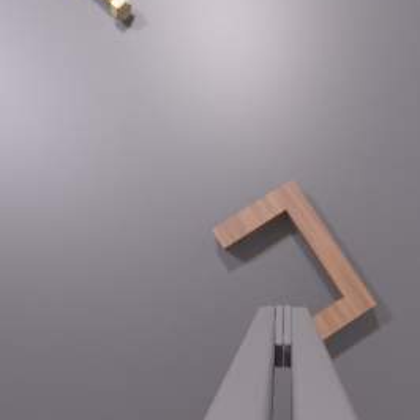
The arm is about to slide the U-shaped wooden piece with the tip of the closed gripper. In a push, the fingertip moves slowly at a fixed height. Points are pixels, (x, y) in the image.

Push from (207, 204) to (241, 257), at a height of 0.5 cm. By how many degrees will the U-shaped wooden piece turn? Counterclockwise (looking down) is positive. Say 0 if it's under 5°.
19

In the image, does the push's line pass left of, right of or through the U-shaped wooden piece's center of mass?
Left of it

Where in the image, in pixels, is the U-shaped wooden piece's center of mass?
(303, 260)
